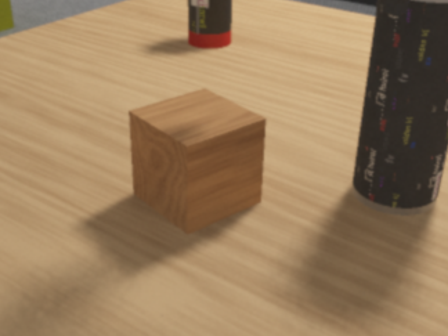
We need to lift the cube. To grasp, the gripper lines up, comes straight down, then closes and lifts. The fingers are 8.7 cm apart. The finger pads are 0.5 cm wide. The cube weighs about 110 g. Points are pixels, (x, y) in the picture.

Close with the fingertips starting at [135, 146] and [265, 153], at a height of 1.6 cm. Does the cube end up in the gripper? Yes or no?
No
